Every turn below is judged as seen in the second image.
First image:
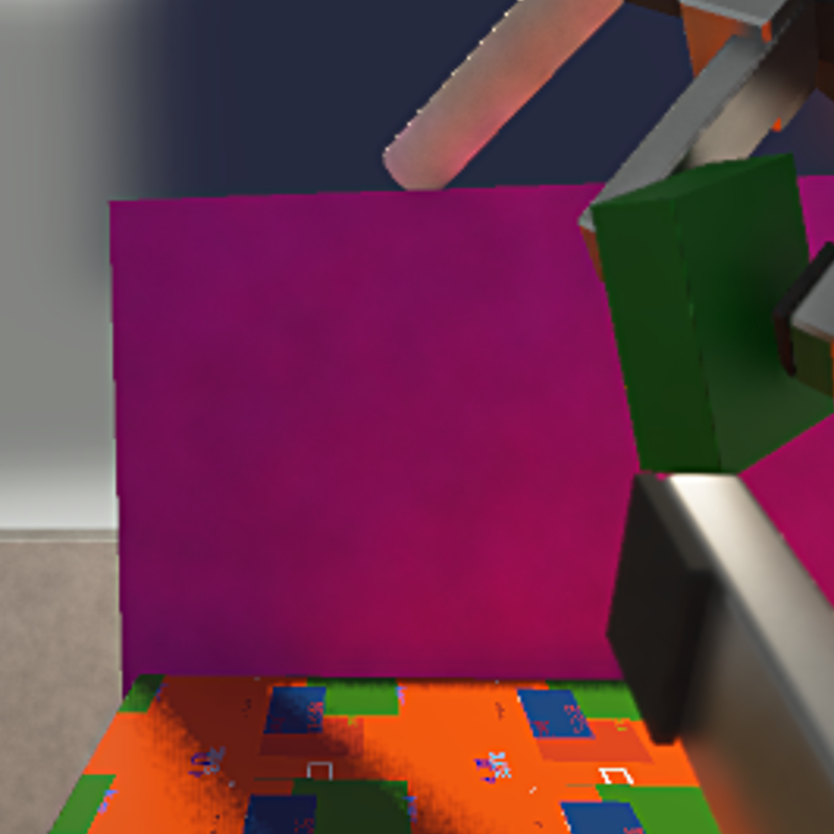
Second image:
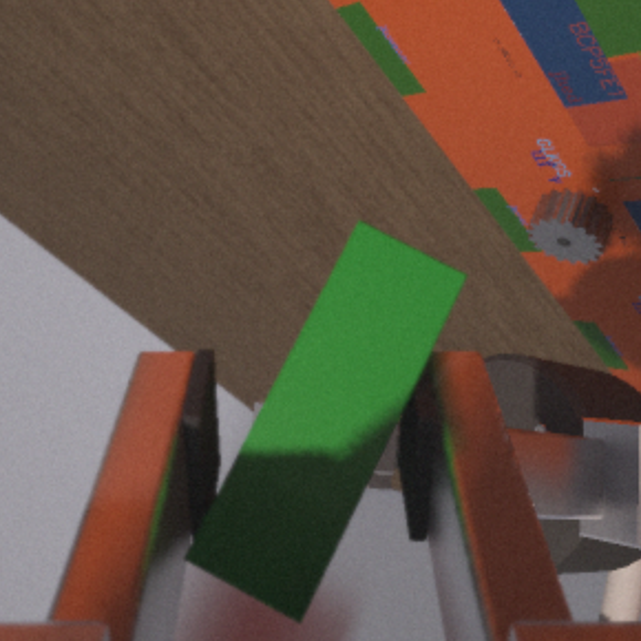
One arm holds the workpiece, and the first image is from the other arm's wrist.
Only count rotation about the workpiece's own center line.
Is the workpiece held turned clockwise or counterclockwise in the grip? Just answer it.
clockwise
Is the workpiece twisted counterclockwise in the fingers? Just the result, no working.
no
